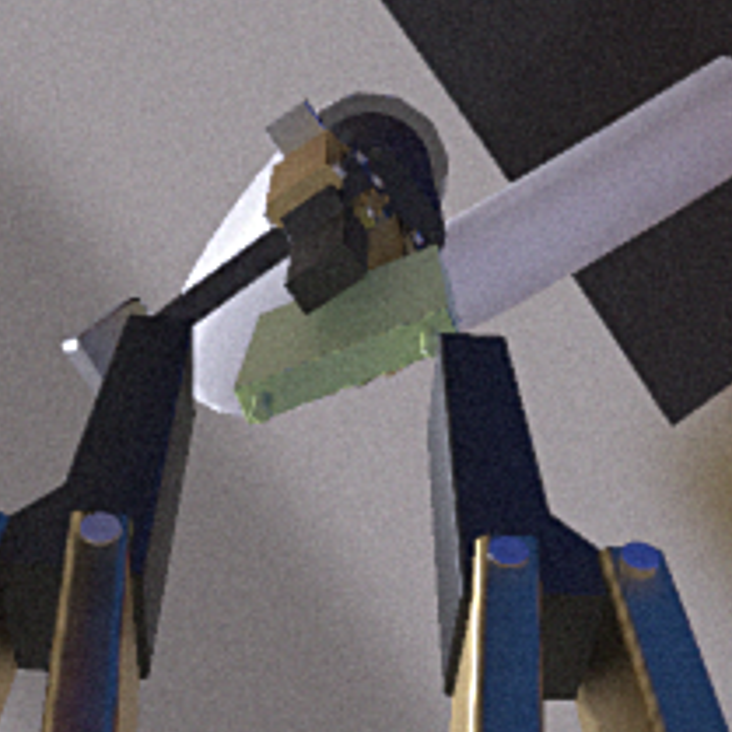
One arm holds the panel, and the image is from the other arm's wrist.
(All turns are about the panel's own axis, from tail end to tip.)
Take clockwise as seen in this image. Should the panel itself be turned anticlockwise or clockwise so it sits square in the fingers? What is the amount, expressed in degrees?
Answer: Anticlockwise, 12.6 degrees
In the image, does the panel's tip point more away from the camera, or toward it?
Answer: Toward
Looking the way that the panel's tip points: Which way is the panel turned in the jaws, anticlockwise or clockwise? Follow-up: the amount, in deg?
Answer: Anticlockwise, 12.6 degrees
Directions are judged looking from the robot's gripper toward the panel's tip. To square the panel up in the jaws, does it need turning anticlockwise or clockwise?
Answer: Clockwise
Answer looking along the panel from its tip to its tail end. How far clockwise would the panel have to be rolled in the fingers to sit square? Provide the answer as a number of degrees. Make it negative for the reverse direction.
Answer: -12.6
